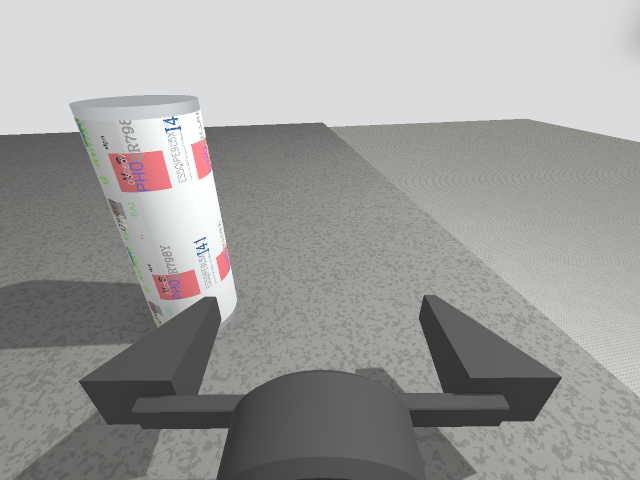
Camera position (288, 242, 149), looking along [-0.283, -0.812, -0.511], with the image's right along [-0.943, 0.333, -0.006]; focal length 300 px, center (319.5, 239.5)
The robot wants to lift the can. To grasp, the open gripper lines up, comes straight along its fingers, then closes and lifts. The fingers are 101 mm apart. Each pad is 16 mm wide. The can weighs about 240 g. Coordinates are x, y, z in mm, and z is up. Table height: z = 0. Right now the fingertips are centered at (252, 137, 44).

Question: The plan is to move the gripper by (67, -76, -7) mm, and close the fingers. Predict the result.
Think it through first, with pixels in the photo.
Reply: Open fingertips: (107, 263) and (262, 262)
Their height above the table: 36 mm
Way in: clear.
The fingers overlap it by 33 mm from their tips.
Width at the pads: 52 mm
Once gripped, the pads press on it head-on.
Weight: about 240 g
Center of mass: (174, 226)
The pads can hold that.
Answer: It's held firmly, and lifts cleanly.
